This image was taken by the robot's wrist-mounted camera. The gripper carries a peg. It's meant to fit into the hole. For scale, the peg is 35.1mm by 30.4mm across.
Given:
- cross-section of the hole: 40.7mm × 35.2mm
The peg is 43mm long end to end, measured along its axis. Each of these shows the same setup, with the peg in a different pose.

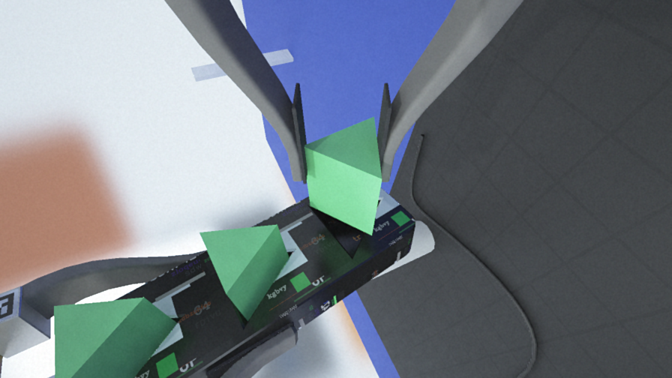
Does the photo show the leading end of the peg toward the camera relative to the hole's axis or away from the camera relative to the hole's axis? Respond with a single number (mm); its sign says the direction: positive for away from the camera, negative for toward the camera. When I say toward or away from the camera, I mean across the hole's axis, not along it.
-0.1
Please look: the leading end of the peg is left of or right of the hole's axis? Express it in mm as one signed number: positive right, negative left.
1.6
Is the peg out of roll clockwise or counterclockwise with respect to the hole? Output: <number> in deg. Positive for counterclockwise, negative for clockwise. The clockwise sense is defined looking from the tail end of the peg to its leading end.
26
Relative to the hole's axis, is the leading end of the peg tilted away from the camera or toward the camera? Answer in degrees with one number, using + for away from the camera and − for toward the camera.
6
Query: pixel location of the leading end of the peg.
(349, 205)
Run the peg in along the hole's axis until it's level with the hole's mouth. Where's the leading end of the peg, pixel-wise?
(350, 218)

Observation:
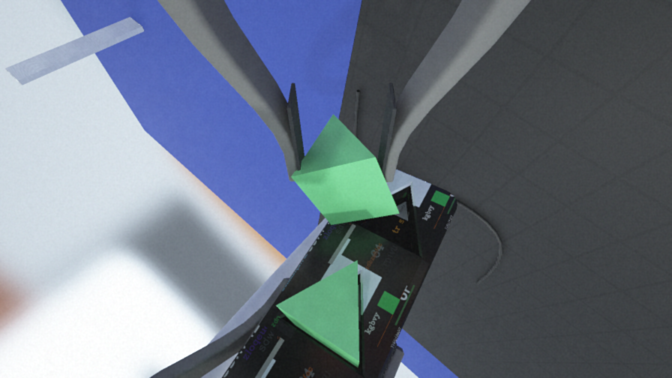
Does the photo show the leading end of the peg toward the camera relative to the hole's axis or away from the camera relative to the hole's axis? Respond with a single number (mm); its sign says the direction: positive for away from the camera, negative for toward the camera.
3.3
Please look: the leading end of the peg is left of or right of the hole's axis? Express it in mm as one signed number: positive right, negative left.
-15.4
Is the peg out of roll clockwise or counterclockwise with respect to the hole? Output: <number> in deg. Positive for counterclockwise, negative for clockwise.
30
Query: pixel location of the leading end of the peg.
(363, 202)
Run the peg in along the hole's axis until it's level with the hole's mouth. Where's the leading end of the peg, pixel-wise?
(363, 207)

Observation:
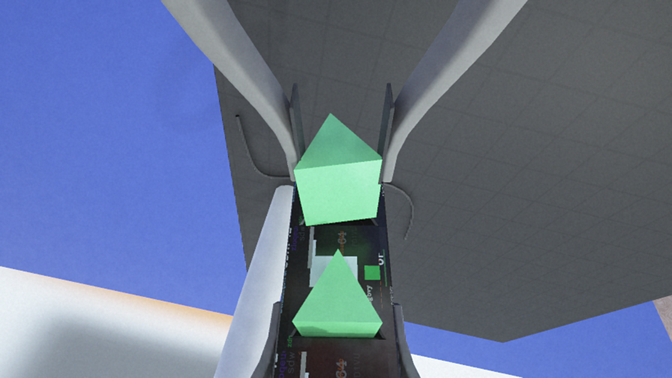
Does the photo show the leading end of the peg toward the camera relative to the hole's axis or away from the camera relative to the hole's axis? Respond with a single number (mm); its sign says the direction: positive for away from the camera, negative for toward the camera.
-8.8
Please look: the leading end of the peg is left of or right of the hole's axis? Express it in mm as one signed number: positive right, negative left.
-0.2
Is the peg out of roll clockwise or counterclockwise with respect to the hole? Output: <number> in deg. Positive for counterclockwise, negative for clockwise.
8
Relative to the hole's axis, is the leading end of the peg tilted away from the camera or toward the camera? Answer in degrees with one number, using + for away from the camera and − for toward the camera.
-2
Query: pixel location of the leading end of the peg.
(338, 204)
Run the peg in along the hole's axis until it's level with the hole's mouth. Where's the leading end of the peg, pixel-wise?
(338, 219)

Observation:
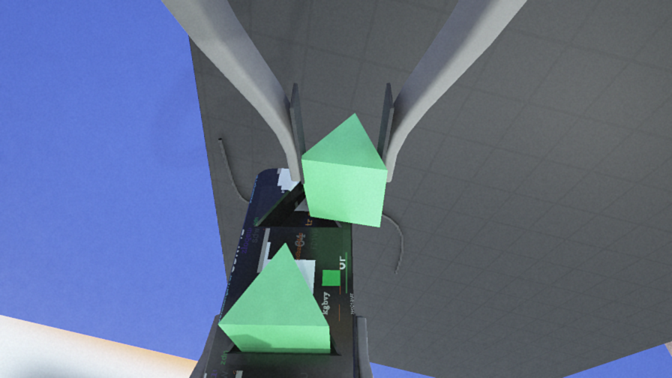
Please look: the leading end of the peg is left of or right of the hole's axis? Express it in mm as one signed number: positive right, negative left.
24.9
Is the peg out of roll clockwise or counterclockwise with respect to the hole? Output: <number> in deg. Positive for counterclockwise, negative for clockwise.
-11
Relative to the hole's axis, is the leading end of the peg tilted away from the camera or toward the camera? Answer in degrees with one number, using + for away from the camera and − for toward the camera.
5
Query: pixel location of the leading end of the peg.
(348, 204)
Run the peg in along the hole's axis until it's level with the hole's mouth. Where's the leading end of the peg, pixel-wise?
(348, 206)

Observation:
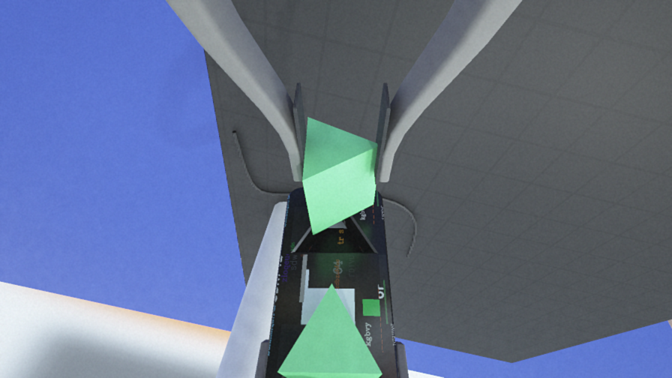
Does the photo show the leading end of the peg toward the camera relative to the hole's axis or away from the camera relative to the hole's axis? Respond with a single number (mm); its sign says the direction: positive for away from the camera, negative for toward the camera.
9.4
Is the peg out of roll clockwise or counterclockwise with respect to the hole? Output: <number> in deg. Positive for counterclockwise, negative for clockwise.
31
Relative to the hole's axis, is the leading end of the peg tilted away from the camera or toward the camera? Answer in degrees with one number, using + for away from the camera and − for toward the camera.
0
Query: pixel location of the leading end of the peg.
(334, 204)
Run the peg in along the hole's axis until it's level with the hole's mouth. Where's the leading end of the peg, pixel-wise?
(334, 215)
